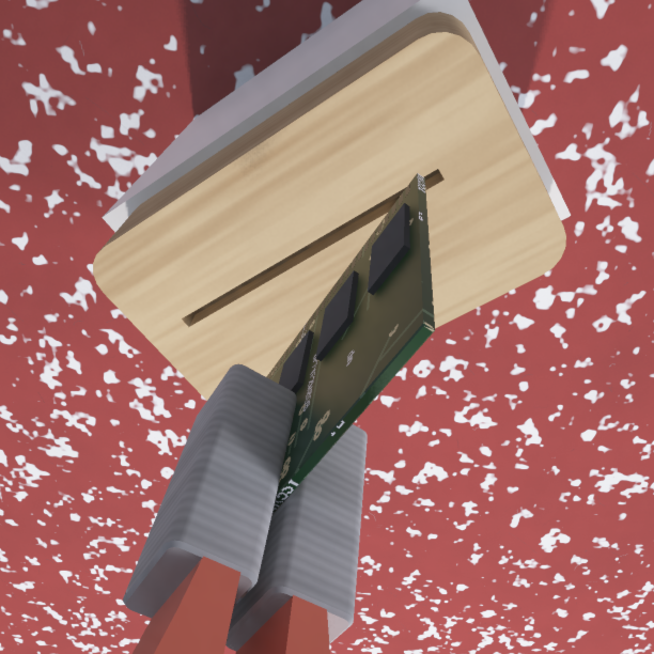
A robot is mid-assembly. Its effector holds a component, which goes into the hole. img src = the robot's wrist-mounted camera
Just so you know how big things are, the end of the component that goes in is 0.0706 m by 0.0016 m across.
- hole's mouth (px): (303, 254)
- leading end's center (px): (309, 325)
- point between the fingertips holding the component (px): (282, 426)
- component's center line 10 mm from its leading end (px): (302, 354)
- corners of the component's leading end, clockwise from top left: (412, 179), (419, 184), (230, 437), (224, 433)
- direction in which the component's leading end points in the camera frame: [0.02, -0.59, 0.81]
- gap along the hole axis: 32.3 mm
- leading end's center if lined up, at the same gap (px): (282, 328)
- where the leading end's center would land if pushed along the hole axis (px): (326, 251)
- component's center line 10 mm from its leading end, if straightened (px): (302, 354)

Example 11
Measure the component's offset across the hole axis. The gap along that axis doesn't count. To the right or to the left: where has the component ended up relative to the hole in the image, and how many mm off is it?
To the right, 4.7 mm

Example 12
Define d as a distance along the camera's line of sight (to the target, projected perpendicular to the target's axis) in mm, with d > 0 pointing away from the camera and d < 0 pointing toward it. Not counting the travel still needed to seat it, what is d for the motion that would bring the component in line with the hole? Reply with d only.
2.2

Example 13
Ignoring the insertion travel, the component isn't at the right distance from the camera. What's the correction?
Move it farther from the camera.

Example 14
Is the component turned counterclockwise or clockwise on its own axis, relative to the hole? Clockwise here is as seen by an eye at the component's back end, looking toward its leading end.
counterclockwise

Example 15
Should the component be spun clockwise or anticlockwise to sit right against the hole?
clockwise
